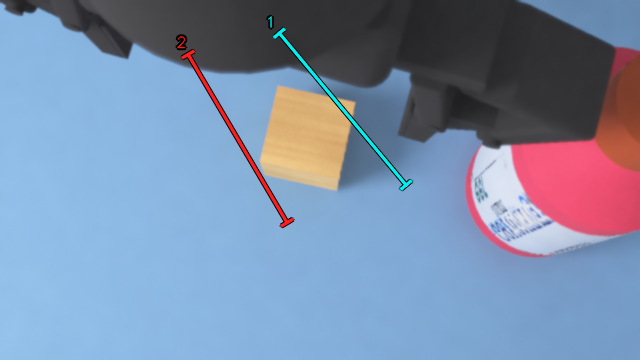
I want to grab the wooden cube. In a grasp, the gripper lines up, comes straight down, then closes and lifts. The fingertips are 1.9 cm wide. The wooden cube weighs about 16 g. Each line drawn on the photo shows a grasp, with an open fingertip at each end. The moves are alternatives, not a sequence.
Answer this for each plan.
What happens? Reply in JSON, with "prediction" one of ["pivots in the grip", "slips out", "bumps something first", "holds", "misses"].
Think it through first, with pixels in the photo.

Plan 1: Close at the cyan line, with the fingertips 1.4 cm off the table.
Open fingertips: [279, 33] and [406, 185]
Way in: clear.
The fingers overlap it by 1.6 cm from their tips.
They meet a corner or a slope.
That's too steep for friction to hold.
Answer: {"prediction": "slips out"}

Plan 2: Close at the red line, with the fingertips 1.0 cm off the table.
Open fingertips: [188, 54] and [287, 222]
Way in: clear.
The fingers overlap it by 2.0 cm from their tips.
They meet a corner or a slope.
That's too steep for friction to hold.
Answer: {"prediction": "slips out"}
